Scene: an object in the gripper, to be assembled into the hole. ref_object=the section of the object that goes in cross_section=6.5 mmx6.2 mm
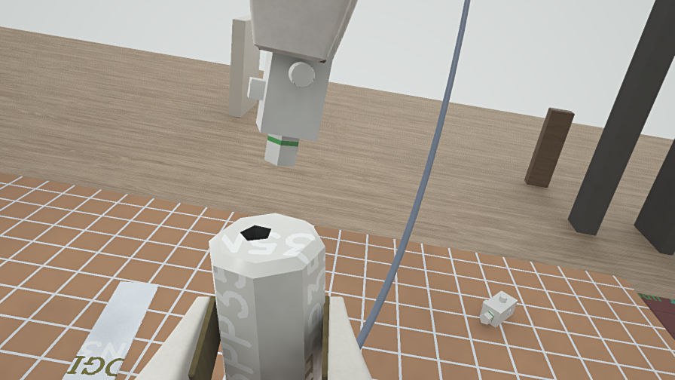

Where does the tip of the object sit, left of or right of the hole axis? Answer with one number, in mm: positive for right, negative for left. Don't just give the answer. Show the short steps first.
Tip at (280, 162), hole at (256, 233)
Gap along the axis ≈ 17.4 mm
Pushed straight in, it lands at (283, 234)
Its miss has a component of 26.8 px right
Scale that way ≈ 4.47 px/mm
Offset = 26.8 / 4.47 = 6.0 mm
So: 6.0
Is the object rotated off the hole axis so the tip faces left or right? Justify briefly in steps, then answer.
Tip at (280, 162)
20 mm back along its center line: (296, 65)
If it were straight, that would be at (276, 65)
The difference has a component of 21.4 px right
At about 5.14 px/mm, that's 21.4 / 5.14 = 4.2 mm
Its tail end leans asin(4.2 / 20) = 12° that way, so its tip points left
So: Left
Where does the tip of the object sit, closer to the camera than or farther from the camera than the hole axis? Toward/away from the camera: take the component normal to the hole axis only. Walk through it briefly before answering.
Tip at (280, 162), hole at (256, 233)
Gap along the axis ≈ 17.4 mm
Pushed straight in, it lands at (283, 234)
Its miss has a component of 3.3 px closer to the camera
Scale that way ≈ 2.21 px/mm
Offset = 3.3 / 2.21 = 1.5 mm
So: Closer
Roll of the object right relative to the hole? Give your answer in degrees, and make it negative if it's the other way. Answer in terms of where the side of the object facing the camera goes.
16
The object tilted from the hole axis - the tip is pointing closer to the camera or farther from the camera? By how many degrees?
7 degrees closer
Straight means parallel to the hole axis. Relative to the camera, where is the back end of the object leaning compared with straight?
Away from the camera
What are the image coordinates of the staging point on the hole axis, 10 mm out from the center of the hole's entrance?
(253, 193)
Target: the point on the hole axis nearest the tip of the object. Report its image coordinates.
(251, 161)
